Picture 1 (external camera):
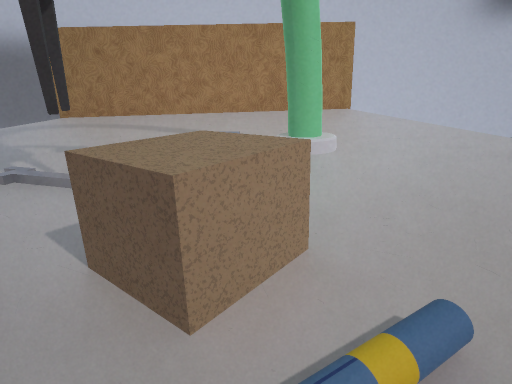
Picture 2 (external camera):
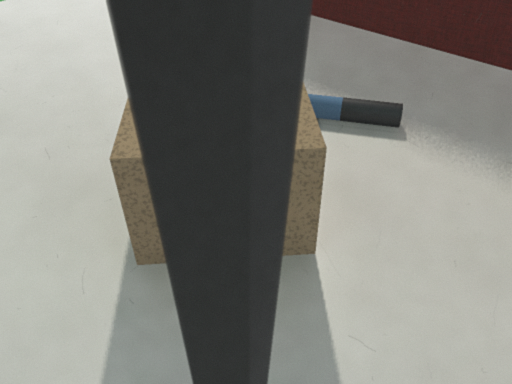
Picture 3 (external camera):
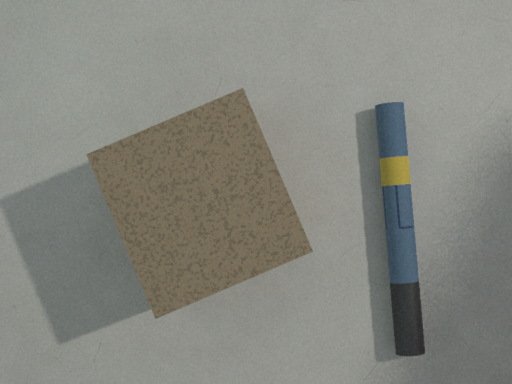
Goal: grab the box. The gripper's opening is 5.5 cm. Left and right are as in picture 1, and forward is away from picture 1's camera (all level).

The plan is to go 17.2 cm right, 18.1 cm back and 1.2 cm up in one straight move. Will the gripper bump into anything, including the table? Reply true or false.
false
